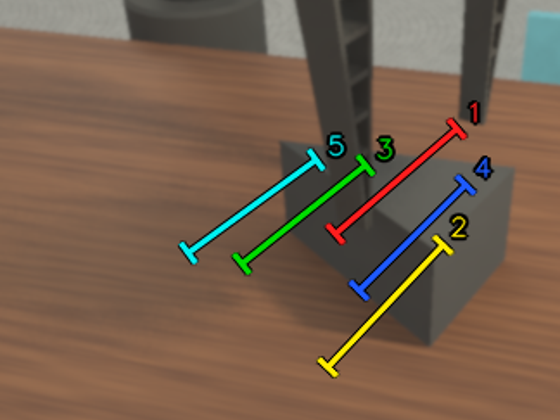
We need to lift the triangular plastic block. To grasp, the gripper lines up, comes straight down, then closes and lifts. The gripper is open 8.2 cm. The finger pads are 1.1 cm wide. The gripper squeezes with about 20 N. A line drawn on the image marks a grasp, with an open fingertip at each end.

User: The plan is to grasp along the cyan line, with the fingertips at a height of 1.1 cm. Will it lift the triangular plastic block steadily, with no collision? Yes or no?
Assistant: No
